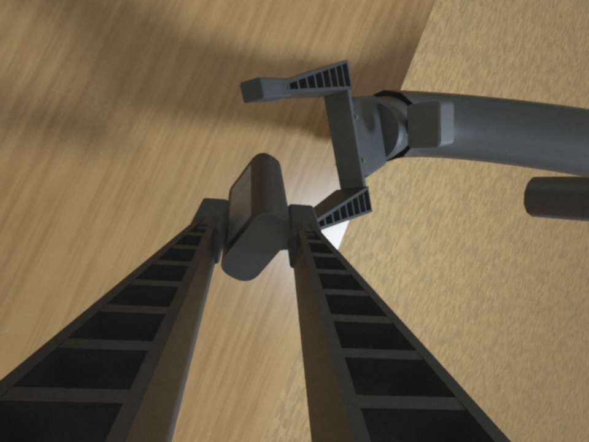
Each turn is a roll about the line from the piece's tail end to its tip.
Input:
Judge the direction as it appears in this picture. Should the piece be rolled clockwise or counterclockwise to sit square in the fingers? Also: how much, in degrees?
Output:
counterclockwise, 32°
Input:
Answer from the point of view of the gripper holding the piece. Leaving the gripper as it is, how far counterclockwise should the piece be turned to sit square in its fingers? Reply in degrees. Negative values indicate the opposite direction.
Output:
32
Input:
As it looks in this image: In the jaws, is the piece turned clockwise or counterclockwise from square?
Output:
clockwise
